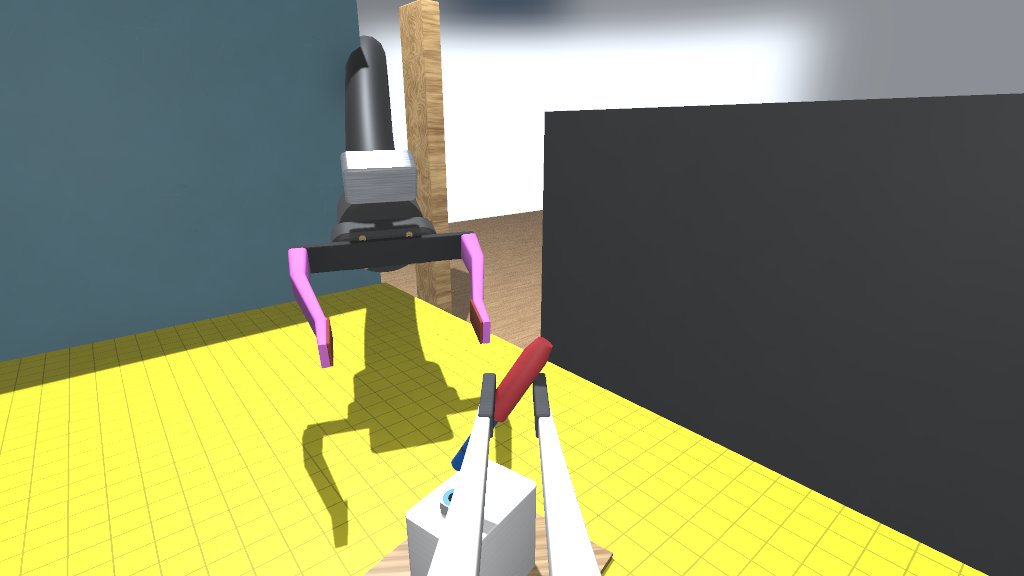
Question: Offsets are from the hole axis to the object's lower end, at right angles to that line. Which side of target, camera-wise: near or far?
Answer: Far.

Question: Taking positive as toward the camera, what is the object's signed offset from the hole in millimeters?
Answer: -2.9 mm

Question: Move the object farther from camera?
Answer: No

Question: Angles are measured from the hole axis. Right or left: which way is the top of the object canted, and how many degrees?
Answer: Right, 33 degrees
